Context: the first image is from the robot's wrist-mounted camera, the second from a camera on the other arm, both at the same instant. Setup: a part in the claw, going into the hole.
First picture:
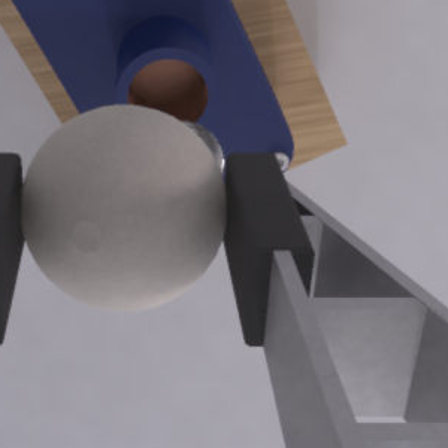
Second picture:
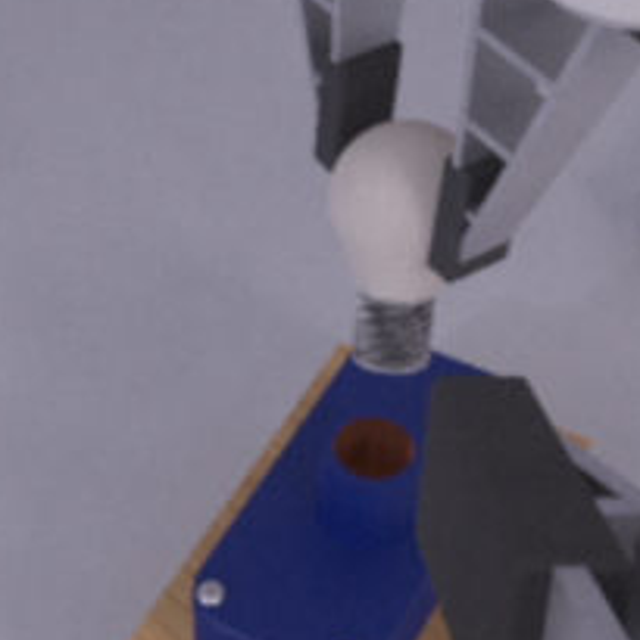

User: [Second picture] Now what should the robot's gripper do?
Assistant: Tilt the part's rear end 24° toward the camera, pivoting on its leading end. Move the part 0.09 cm left and 0.10 cm away from the camera. Then guide it straight in.
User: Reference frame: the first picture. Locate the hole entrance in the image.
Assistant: (167, 97)
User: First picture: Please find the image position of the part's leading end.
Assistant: (183, 161)
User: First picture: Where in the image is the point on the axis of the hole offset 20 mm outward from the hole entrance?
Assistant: (173, 143)
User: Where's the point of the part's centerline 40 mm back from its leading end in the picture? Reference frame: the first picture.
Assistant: (96, 229)
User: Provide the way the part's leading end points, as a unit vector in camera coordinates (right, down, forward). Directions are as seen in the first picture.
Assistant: [0.32, -0.22, 0.92]
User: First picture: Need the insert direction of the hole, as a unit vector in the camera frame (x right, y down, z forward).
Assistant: [0.01, -0.48, 0.88]
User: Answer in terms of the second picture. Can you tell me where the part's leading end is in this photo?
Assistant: (389, 359)
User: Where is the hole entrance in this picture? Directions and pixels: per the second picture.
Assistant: (373, 448)
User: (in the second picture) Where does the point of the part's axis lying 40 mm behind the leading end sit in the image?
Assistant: (411, 140)
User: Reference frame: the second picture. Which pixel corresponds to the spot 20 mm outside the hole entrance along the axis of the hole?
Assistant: (381, 379)
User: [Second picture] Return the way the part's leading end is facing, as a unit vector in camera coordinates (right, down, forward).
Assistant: [-0.01, 0.89, 0.45]
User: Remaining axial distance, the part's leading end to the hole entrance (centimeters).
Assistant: 2.67 cm
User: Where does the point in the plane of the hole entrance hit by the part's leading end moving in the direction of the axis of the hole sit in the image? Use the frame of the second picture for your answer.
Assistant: (377, 452)
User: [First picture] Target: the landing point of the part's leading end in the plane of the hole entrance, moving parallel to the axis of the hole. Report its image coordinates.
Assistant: (174, 97)
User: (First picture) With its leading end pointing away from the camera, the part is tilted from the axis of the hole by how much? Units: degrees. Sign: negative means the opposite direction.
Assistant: 18
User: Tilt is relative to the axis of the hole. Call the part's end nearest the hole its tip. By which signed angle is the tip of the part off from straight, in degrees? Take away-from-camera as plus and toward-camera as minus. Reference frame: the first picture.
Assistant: +18°
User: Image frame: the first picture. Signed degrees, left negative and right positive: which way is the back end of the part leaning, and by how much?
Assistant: -16°
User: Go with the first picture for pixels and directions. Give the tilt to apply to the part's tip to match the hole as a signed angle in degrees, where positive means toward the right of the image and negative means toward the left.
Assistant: -16°
